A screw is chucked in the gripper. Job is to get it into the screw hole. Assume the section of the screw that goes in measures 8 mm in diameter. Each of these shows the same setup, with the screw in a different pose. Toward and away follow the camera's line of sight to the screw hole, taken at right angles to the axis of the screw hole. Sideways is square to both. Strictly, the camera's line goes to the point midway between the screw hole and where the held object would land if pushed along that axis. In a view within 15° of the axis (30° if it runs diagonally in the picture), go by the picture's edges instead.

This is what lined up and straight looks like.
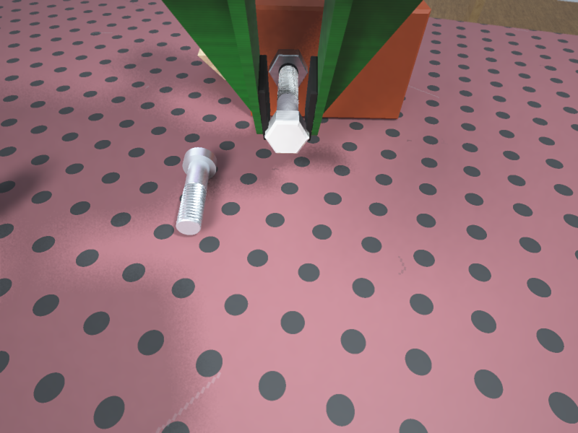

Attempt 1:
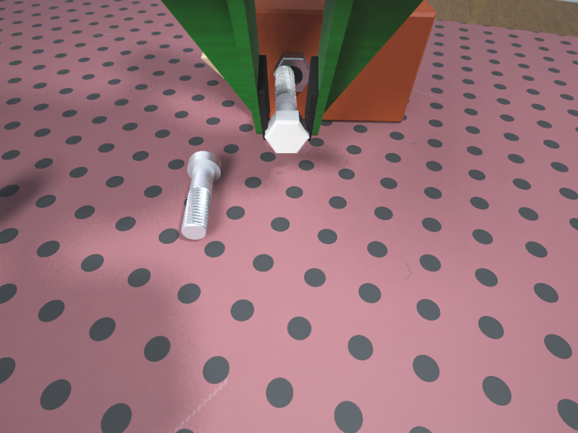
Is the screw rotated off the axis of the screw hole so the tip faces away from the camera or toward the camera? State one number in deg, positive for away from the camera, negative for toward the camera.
0.1
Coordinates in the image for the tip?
[284, 74]

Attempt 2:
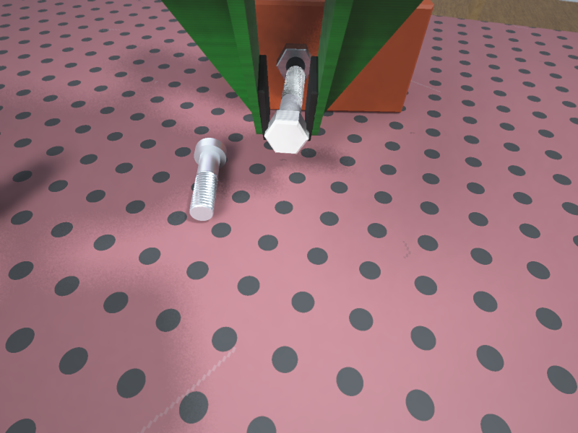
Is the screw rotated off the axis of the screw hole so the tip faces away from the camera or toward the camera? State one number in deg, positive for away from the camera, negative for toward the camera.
0.3
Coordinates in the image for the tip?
[295, 75]

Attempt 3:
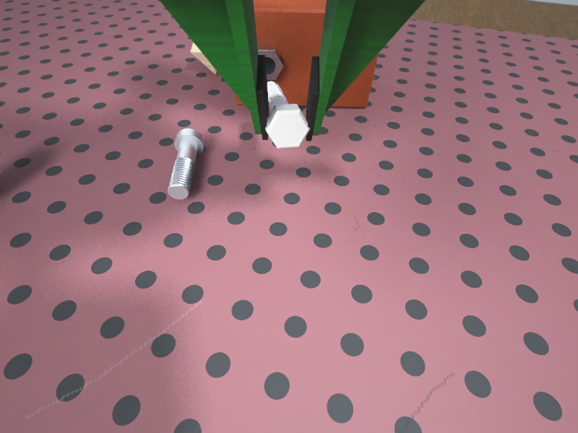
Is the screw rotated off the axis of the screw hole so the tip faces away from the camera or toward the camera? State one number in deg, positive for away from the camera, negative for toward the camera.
12.9
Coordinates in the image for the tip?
[270, 90]

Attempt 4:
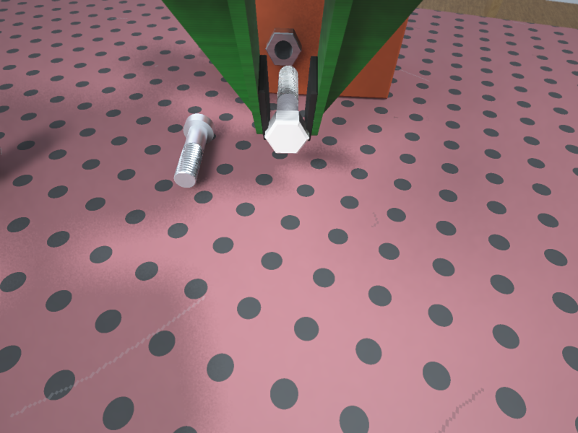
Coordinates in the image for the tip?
[288, 74]

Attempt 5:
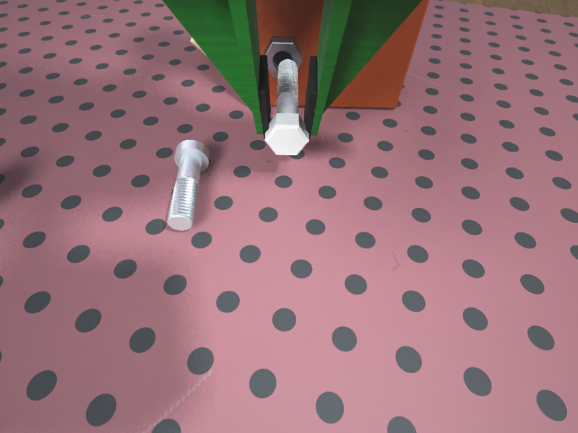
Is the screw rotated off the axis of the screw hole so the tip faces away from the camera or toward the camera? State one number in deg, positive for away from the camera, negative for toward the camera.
-2.2
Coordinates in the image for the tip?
[287, 68]

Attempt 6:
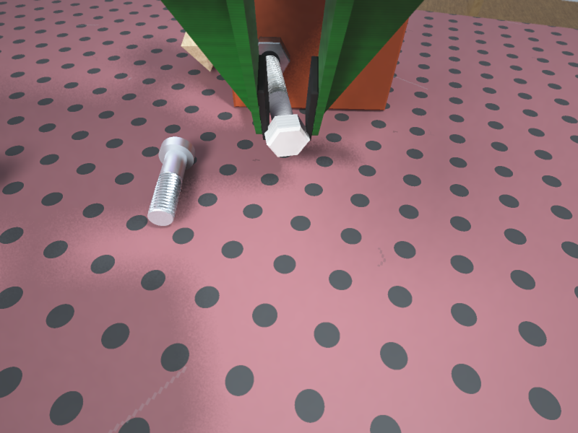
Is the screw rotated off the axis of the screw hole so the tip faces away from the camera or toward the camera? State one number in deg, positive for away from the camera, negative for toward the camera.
-6.9
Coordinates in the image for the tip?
[269, 64]

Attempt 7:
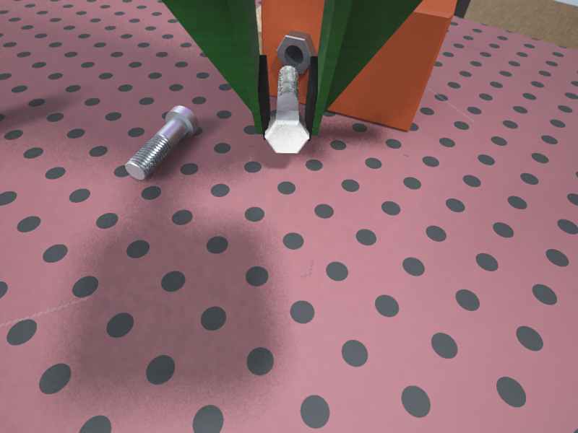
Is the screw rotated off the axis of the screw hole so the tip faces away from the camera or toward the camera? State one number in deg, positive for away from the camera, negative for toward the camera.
14.8
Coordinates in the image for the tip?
[288, 74]
